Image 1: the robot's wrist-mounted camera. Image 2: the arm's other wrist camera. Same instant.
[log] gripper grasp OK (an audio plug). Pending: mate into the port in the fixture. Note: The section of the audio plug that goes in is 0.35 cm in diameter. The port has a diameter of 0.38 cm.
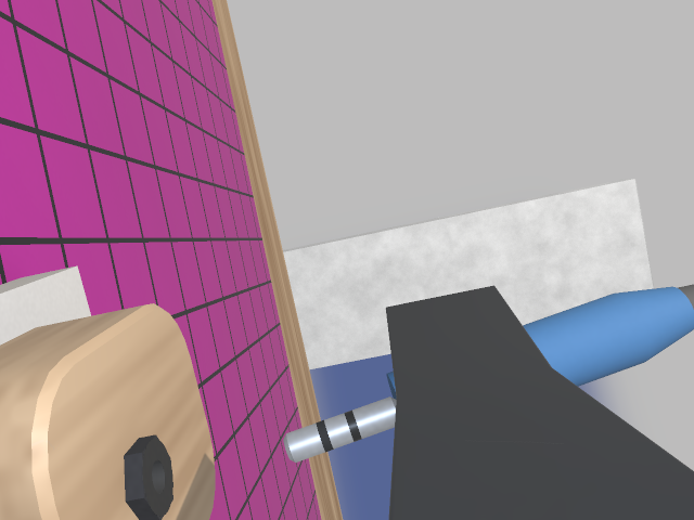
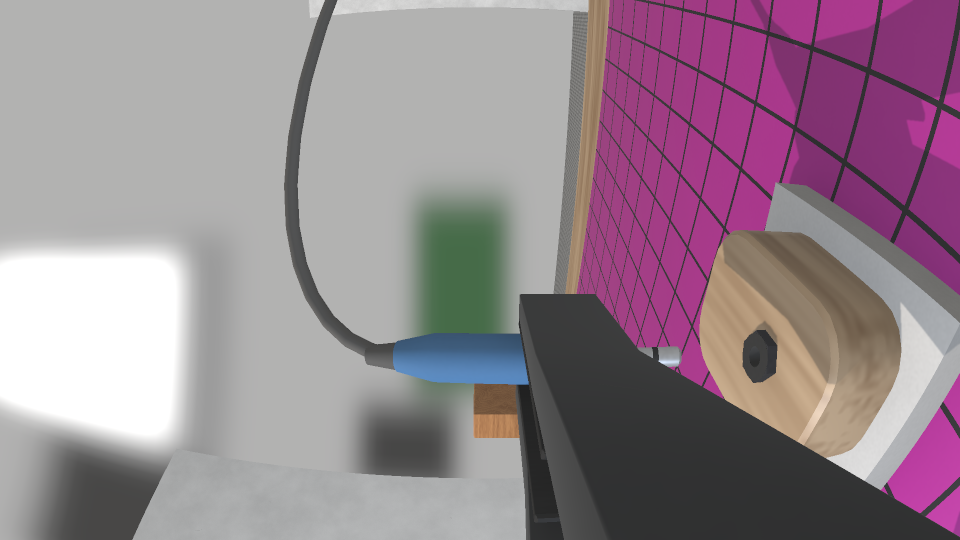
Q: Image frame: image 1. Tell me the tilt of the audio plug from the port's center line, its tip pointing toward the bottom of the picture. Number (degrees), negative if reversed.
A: 9
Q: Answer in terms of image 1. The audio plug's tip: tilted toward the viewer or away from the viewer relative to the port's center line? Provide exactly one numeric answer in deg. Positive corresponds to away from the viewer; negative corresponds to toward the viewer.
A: -6
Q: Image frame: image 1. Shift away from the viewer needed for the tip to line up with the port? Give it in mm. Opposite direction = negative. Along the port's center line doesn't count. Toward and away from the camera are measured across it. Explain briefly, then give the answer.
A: Image 1: tip at (286, 449), port at (158, 476)
Image 2: tip at (680, 356), port at (754, 356)
Let g be the gap along the axis, d the offset away from image 1's camera, and s the offset downward in image 1
s ≈ -0.4 mm
In image 1 it looks 14.6 mm out along the axis: 0.93 g + 0.38 d = 14.6
In image 2 it looks -1.0 mm across the axis (down is positive): -0.89 d - 0.45 s = -1.0
Solving: g = 15.2 mm, d = 1.3 mm
=> -1.3
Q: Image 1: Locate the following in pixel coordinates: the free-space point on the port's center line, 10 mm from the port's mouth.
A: (241, 461)
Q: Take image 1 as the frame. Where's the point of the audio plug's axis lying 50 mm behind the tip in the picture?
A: (677, 310)
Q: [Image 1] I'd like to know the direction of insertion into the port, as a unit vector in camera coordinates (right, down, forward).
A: [-0.98, 0.20, 0.07]
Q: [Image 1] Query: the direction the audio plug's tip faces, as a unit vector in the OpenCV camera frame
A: [-0.94, 0.32, -0.06]
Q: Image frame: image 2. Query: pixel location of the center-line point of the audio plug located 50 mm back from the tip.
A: (400, 356)
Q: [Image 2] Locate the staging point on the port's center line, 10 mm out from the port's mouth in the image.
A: (708, 360)
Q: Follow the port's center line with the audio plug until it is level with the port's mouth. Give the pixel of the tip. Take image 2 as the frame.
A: (752, 351)
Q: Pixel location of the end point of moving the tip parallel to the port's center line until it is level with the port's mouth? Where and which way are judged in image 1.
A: (162, 472)
